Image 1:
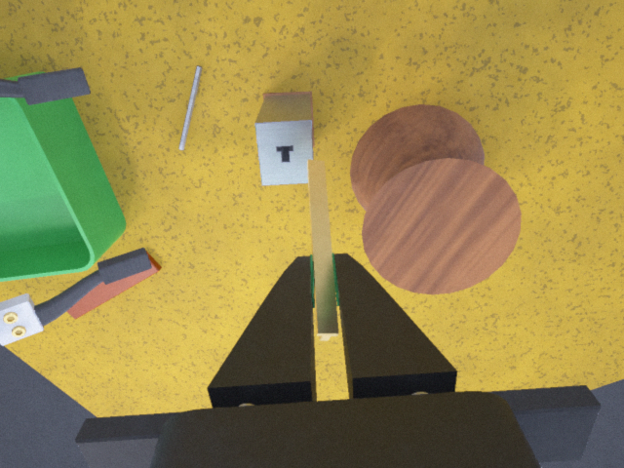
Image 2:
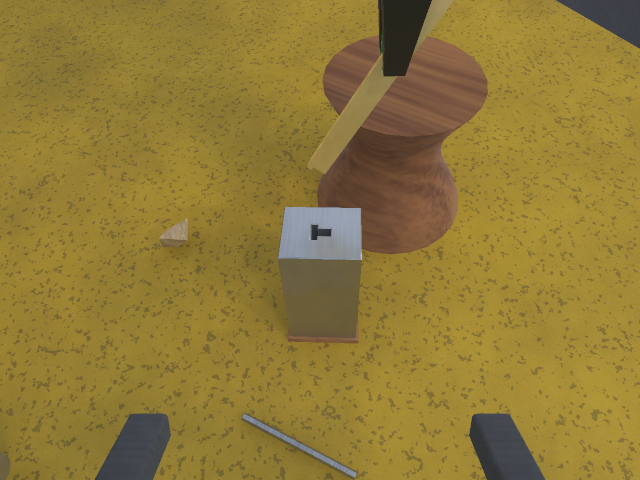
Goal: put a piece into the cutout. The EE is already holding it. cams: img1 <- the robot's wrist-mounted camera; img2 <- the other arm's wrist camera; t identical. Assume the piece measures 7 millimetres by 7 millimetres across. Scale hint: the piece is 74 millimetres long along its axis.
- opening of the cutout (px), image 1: [285, 154]
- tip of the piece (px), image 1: [314, 165]
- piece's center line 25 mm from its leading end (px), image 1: [317, 214]
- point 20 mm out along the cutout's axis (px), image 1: [283, 169]
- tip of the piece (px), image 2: [317, 167]
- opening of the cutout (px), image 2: [320, 231]
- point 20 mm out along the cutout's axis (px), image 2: [319, 193]
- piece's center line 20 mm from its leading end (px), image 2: [346, 126]
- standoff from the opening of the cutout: 20.4 mm
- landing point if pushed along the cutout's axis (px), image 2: [319, 206]
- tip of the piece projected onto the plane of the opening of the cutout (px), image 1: [313, 150]

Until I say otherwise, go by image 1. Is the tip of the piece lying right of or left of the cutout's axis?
right

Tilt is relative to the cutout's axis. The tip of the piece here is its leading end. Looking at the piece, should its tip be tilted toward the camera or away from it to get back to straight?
away

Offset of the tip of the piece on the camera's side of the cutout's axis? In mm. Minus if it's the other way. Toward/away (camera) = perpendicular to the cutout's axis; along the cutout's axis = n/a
2.5

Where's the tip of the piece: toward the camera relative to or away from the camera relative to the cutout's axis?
toward

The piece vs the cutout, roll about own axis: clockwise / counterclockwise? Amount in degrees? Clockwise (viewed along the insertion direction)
clockwise, 13 deg

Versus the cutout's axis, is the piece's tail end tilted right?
yes

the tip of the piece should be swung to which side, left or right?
right
